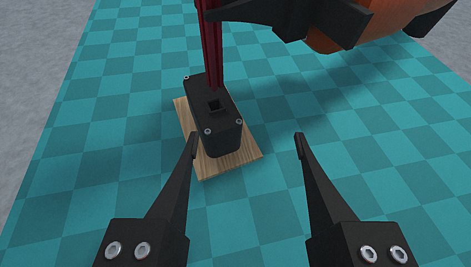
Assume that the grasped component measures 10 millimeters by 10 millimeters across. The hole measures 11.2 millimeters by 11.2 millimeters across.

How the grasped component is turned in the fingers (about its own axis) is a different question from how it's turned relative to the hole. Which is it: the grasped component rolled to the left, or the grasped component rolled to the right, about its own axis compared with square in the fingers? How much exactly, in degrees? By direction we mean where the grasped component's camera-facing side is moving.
Unclear from this view: probably between 7.0° left and 23.0° right. A closer look or another angle would help.
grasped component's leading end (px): (215, 85)
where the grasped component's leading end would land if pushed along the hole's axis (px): (217, 104)
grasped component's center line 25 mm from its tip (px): (213, 60)
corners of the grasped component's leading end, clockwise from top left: (207, 84), (216, 79), (223, 86), (214, 91)
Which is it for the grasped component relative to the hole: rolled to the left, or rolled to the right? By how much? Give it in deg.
Unclear from this view: probably between 12.0° right and 42.0° right. A closer look or another angle would help.
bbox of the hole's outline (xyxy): [207, 99, 222, 110]
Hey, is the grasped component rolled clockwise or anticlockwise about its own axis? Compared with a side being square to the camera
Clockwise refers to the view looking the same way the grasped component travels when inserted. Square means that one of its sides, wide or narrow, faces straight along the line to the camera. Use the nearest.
anticlockwise
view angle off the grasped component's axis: 44.8°
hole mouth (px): (215, 104)
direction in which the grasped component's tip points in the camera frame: [-0.03, 0.50, 0.86]
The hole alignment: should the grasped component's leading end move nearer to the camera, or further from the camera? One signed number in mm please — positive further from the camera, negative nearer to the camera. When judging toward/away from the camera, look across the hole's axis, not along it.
1
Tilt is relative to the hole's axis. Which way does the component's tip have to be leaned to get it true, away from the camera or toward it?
Toward
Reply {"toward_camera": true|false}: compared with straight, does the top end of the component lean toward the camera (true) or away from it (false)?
{"toward_camera": true}
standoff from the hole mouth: 24 mm
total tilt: 2.2°
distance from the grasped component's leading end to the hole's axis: 2 mm
